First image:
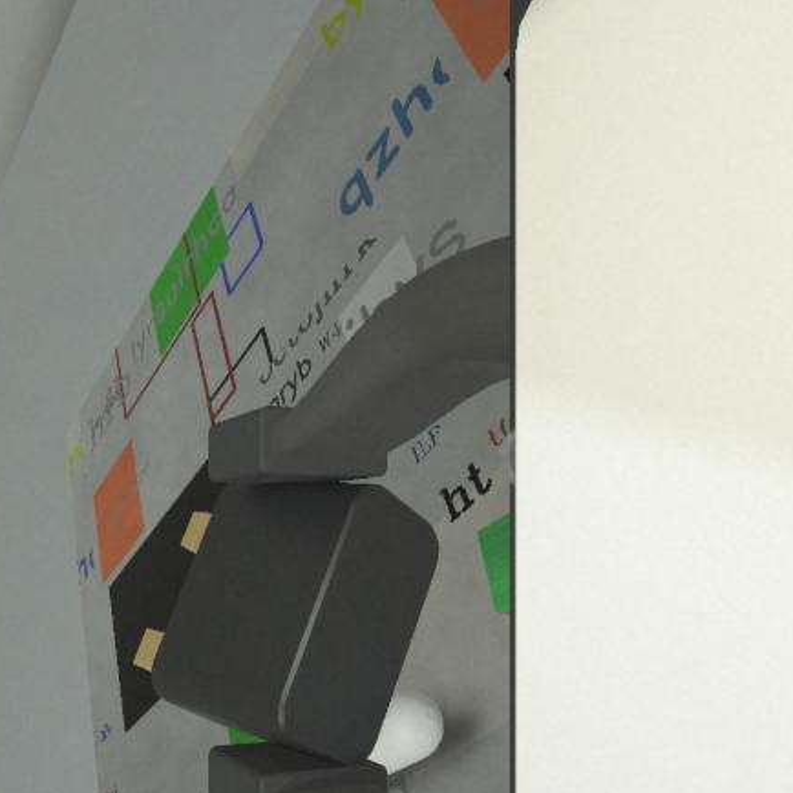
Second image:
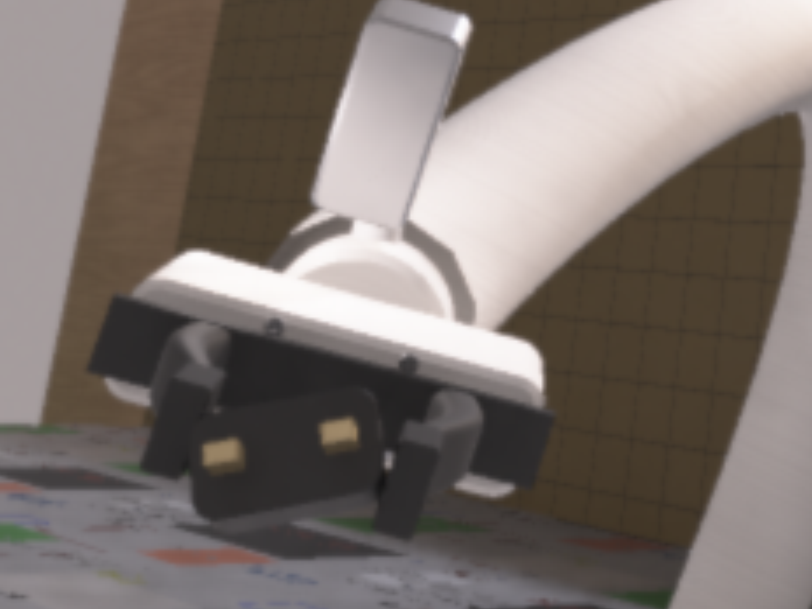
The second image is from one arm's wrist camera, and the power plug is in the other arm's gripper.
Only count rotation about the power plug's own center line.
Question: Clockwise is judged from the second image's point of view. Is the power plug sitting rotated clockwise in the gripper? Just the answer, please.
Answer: no
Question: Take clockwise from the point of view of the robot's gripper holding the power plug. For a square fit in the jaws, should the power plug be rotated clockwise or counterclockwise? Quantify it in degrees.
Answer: 24.2° counterclockwise
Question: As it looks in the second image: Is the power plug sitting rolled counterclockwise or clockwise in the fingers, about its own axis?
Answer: counterclockwise
